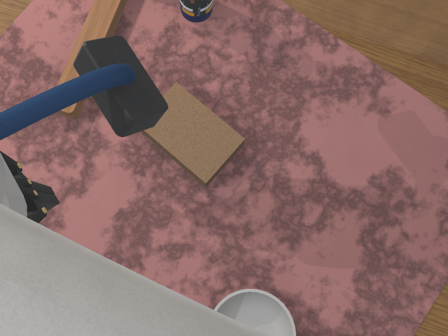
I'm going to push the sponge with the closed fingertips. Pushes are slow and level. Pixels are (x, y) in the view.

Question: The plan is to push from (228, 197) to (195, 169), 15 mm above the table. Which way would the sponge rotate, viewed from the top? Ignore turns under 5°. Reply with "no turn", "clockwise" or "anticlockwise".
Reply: clockwise
